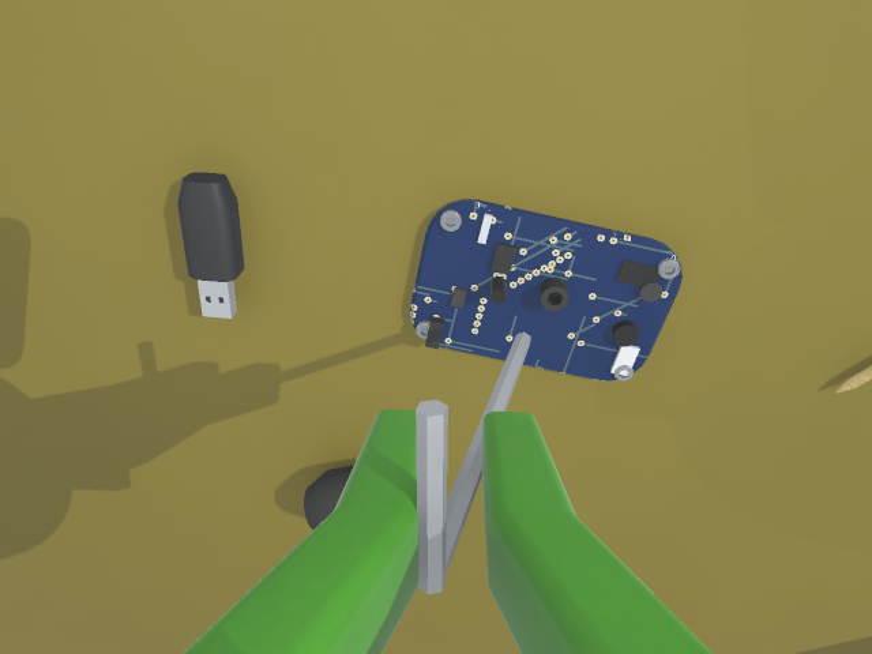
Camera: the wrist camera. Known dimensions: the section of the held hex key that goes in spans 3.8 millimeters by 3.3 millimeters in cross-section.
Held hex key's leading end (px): x=523, y=338
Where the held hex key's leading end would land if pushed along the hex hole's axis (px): x=519, y=298
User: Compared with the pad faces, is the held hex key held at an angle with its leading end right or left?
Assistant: Right
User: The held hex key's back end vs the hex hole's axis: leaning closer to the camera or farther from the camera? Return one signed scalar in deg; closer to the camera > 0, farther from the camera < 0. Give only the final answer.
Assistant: 8
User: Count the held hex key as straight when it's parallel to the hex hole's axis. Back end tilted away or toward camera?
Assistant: toward
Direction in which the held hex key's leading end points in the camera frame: [0.29, -0.41, 0.87]
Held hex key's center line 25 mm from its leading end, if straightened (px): x=529, y=405
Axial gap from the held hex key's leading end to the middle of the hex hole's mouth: 19.8 mm
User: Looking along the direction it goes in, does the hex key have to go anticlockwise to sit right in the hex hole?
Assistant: No
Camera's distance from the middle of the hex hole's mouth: 16.5 cm
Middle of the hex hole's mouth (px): x=555, y=298
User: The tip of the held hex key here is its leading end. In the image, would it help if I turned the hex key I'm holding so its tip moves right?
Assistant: No
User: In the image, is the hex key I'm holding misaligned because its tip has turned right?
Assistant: Yes
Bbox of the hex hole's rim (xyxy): [547, 292, 562, 305]
